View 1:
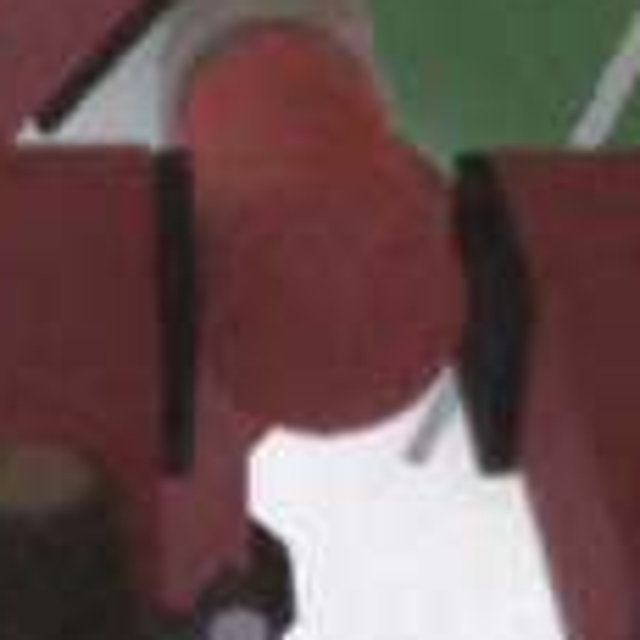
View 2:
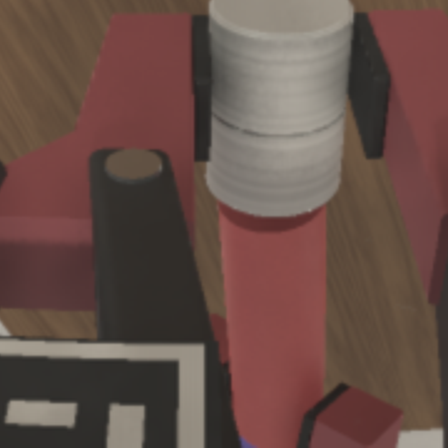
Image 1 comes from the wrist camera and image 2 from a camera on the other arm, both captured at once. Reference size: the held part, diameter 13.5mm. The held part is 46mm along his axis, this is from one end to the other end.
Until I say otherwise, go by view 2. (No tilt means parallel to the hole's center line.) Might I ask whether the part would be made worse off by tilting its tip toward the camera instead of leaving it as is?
Yes
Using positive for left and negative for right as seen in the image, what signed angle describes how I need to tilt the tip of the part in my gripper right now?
-4°
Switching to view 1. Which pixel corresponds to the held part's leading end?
[278, 127]
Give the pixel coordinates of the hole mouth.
[276, 116]
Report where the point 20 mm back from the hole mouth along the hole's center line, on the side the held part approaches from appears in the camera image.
[295, 217]
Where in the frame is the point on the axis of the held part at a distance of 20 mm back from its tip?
[297, 192]
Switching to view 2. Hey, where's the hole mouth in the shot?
[272, 179]
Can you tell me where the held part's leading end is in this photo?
[271, 196]
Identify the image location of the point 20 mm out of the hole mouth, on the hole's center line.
[264, 300]
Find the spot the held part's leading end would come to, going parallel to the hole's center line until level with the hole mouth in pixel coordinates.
[272, 178]
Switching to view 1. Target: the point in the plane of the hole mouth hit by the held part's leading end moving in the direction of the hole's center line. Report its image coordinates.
[276, 114]
